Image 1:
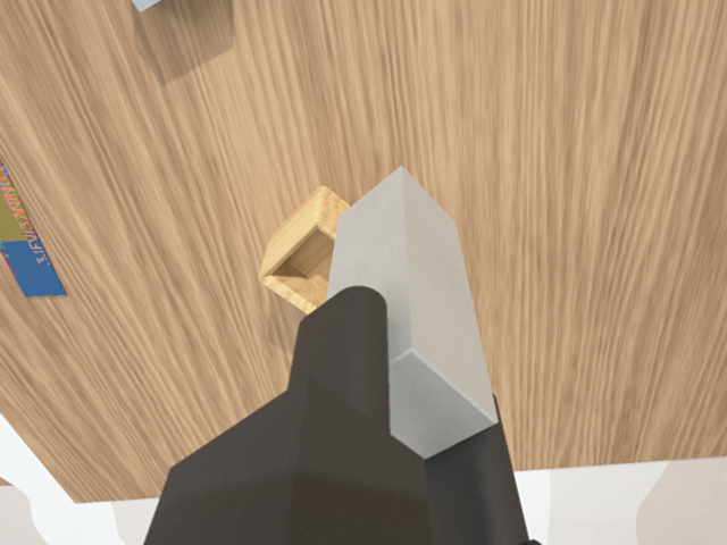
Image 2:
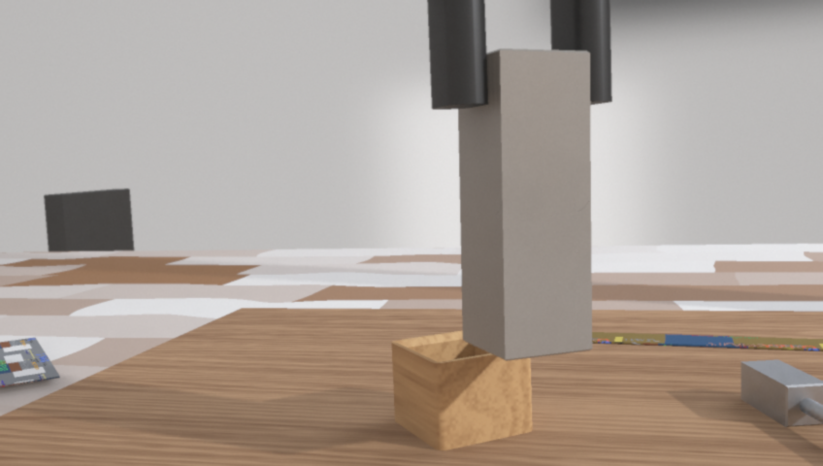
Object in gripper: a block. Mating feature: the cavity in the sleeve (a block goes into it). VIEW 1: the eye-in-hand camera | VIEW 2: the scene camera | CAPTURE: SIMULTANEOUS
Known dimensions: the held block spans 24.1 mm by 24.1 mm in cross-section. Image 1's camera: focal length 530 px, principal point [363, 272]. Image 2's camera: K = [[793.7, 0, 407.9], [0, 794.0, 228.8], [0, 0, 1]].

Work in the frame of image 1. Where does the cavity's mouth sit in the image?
[322, 277]

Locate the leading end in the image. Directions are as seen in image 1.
[397, 218]

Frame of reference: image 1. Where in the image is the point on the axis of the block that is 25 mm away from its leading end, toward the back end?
[398, 267]

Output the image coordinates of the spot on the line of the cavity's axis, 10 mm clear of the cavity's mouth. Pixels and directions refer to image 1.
[319, 295]

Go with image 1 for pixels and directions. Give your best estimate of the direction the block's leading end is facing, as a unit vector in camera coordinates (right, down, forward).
[0.04, -0.57, 0.82]

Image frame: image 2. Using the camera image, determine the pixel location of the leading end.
[525, 346]

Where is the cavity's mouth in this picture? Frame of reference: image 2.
[458, 344]

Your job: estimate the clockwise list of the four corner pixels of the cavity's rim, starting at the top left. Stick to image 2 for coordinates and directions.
[403, 342], [474, 331], [517, 347], [440, 359]

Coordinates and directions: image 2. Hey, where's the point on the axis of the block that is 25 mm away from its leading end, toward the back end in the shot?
[523, 248]

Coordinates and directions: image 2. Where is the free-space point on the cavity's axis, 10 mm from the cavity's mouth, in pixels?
[457, 311]

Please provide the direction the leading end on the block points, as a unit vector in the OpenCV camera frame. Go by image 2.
[0.03, 1.00, 0.08]

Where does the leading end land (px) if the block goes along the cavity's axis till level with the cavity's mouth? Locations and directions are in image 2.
[526, 371]

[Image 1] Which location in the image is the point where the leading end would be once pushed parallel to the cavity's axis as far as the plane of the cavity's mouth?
[396, 208]

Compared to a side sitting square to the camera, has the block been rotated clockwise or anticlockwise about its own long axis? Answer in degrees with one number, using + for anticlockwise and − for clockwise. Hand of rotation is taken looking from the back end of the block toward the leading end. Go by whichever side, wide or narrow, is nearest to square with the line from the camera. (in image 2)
+29

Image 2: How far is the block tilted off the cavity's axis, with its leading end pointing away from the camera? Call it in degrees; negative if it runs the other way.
-1

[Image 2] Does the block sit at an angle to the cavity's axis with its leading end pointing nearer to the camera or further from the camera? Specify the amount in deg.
Nearer, 1°

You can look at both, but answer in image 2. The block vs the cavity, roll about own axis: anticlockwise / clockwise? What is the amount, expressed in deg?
Clockwise, 4°

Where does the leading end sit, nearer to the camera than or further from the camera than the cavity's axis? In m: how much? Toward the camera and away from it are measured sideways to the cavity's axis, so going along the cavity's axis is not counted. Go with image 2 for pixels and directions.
Nearer, 0.030 m

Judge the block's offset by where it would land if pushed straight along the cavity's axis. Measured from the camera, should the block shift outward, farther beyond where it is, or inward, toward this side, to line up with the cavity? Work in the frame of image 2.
Outward

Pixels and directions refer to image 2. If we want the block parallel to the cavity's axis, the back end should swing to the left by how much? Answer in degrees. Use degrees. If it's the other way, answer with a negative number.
+1

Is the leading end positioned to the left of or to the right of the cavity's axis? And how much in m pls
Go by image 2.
Right, 0.018 m

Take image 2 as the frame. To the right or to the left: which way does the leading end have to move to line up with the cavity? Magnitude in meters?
Left, 0.018 m
